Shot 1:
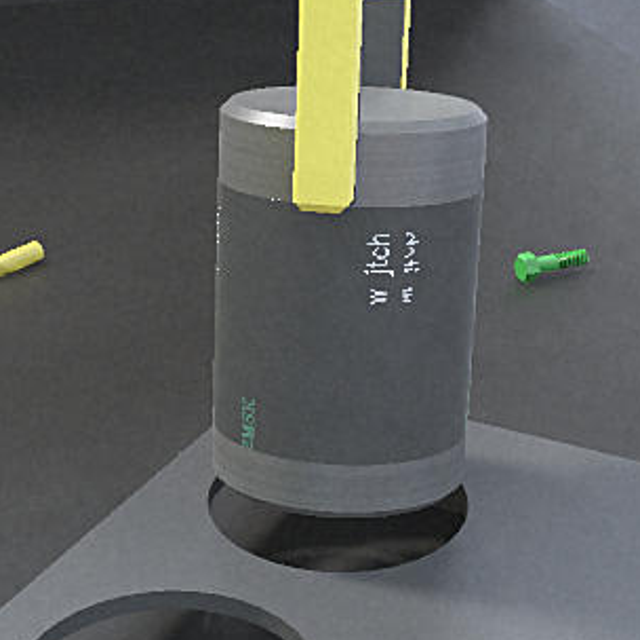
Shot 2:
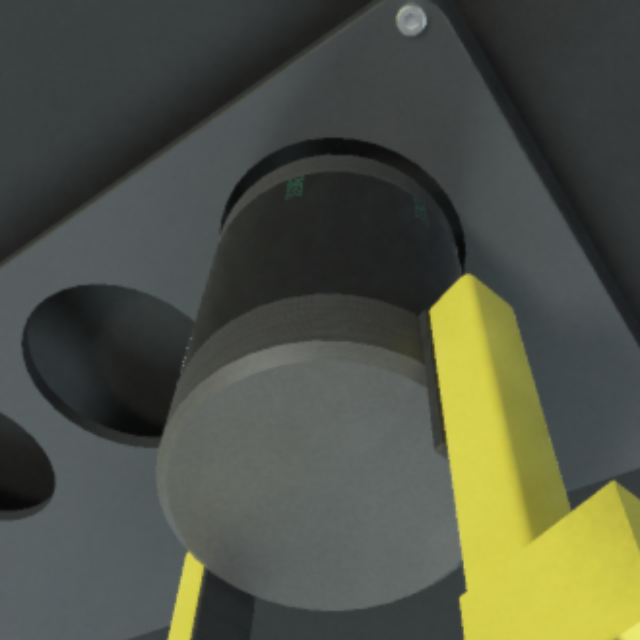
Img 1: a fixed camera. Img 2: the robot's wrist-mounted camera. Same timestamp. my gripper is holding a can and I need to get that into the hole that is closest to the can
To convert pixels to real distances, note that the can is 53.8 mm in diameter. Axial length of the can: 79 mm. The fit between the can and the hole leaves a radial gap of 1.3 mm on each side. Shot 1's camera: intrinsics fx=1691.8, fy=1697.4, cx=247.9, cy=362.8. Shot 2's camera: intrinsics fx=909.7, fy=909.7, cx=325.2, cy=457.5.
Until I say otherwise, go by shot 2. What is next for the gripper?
Swing the can's back end 5° left and 9° farther from the camera, pivoting on its leading end. Then guide it straight in.
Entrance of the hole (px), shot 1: [337, 499]
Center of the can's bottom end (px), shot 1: [337, 474]
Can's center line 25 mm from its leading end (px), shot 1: [342, 362]
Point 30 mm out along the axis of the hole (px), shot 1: [339, 375]
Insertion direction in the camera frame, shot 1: [0.01, 0.89, 0.45]
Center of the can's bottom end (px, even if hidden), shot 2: [336, 271]
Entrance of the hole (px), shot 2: [341, 255]
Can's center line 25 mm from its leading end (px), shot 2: [334, 325]
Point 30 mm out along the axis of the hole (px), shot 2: [322, 335]
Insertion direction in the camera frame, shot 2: [0.14, -0.71, 0.69]
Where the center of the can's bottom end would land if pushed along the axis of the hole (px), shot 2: [340, 255]
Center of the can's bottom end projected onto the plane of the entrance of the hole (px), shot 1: [336, 499]
